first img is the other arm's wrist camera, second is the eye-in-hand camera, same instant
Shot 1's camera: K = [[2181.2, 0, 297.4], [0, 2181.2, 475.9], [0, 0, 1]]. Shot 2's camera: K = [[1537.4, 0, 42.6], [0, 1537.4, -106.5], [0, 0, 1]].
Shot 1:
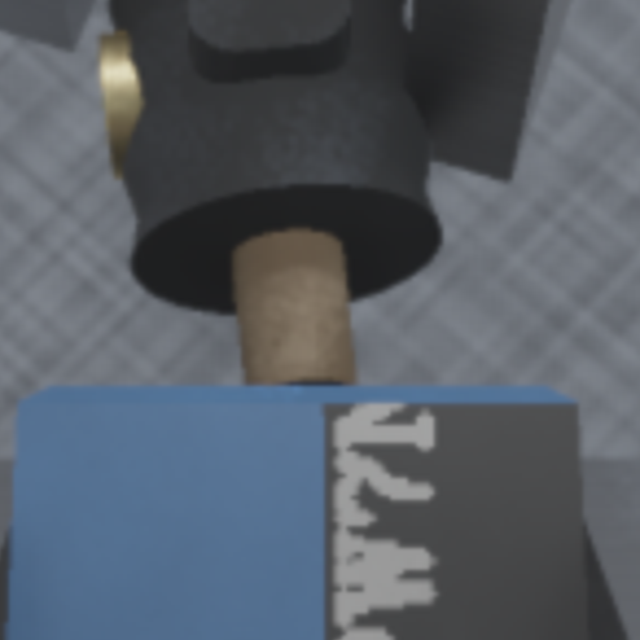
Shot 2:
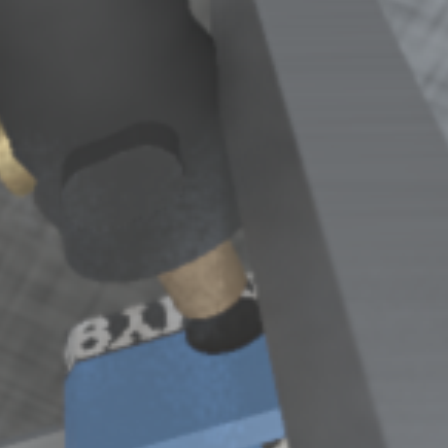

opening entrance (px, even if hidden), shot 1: (307, 459)
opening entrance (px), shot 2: (227, 324)
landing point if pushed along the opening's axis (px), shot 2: (224, 327)
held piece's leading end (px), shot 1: (302, 399)
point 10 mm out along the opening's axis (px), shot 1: (307, 316)
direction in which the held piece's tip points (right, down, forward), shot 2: [0.43, 0.85, 0.30]

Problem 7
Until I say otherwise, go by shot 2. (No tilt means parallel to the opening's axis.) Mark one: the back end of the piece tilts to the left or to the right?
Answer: left

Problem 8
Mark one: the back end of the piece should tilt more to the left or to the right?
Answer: right
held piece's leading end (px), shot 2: (211, 292)
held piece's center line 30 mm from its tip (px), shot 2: (75, 28)
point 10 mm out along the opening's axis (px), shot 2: (195, 238)
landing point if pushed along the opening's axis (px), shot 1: (302, 458)
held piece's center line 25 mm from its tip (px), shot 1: (265, 60)

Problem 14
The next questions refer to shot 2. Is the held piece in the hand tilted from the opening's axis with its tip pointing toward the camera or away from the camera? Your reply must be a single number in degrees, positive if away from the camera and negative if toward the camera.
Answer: -0.7
